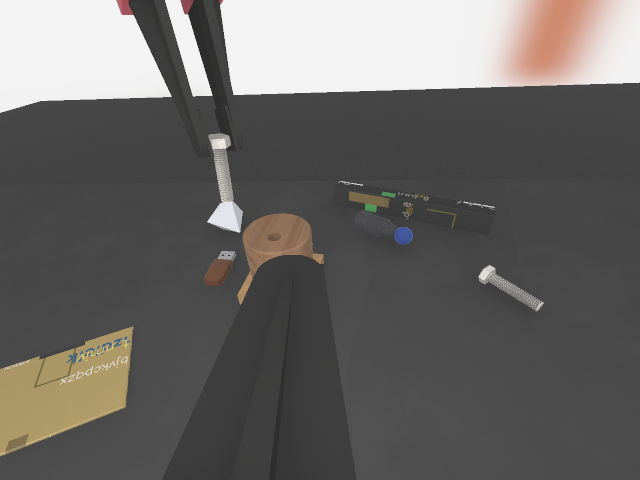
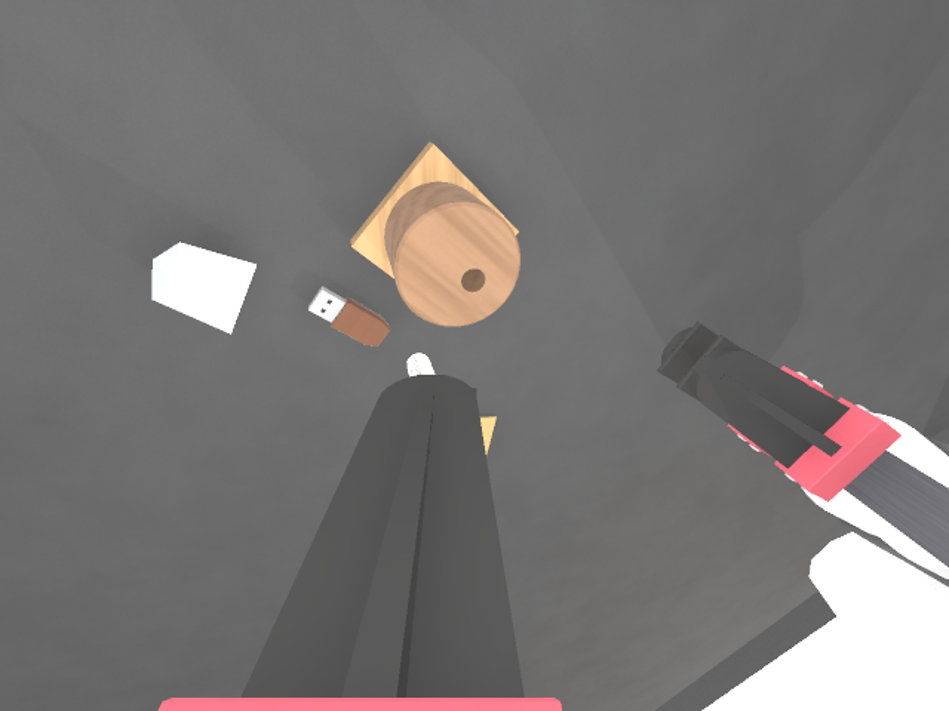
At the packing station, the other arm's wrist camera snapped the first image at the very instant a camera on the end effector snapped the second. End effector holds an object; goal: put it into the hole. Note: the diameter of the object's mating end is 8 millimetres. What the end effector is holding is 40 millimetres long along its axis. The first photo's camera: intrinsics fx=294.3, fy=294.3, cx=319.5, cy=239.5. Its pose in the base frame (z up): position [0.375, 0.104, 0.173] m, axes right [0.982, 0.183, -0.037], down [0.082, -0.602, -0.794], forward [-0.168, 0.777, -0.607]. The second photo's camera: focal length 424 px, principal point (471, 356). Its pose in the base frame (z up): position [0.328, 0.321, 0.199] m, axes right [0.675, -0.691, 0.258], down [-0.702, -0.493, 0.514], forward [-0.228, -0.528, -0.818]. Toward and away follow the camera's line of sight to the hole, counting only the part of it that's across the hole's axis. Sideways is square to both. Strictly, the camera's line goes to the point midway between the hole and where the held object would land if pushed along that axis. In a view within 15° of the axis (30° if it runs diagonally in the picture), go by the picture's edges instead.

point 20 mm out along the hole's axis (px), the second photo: (489, 302)
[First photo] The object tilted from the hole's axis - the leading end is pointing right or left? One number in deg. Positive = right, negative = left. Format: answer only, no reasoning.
-5
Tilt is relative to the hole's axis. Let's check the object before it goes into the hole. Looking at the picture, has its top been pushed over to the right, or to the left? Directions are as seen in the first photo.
Right
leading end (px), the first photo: (227, 199)
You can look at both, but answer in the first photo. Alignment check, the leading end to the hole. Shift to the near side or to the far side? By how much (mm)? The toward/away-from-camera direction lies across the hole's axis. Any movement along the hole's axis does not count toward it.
18.9 mm to the near side
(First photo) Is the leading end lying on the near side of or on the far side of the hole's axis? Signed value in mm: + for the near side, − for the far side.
-18.9
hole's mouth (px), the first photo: (274, 236)
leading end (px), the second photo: (418, 363)
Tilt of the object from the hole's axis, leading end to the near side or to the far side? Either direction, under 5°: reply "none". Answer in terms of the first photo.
none
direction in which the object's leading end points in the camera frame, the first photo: [-0.04, 0.82, 0.57]
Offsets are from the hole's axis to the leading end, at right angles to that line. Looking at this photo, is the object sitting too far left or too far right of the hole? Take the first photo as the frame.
It's sitting too far left.
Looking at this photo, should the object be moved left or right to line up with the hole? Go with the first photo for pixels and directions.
It should be moved right.
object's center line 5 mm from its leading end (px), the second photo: (420, 370)
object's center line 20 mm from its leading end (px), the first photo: (222, 170)
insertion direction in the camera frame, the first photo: [0.04, 0.79, 0.61]
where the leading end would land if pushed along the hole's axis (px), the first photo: (234, 228)
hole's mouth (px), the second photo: (473, 280)
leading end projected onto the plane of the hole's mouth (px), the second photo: (408, 331)
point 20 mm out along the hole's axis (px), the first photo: (270, 211)
